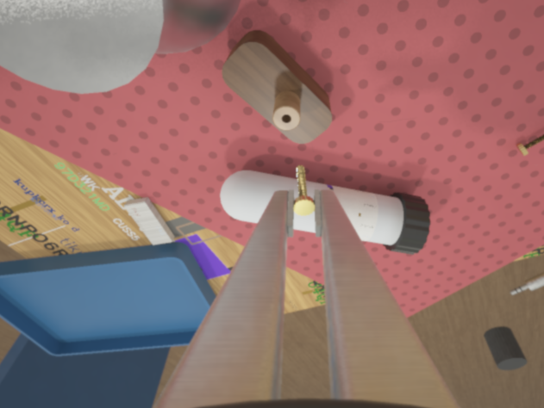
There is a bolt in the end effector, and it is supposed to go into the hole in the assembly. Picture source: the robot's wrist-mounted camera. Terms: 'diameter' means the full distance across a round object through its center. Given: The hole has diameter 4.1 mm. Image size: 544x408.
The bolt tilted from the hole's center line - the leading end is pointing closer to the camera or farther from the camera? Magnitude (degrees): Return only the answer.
farther, 0.8°

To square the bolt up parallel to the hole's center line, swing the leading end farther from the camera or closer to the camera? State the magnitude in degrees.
closer, 0.8°

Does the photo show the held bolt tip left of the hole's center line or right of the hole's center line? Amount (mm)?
right, 6.2 mm

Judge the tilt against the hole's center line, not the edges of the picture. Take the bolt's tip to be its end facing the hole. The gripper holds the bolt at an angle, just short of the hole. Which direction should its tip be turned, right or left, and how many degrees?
Right, 3.5 degrees

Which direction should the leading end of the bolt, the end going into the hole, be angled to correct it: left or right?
right

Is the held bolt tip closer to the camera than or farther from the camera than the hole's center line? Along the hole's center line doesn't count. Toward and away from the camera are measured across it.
farther

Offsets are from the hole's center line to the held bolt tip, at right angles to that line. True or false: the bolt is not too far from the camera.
False
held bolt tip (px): x=300, y=168
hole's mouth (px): x=286, y=118
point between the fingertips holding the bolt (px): x=304, y=194
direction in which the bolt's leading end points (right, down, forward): [-0.07, -0.59, 0.81]
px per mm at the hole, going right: 2.4
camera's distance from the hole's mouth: 14.0 cm
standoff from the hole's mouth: 22.7 mm
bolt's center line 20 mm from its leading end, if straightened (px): x=300, y=205
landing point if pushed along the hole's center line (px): x=300, y=136
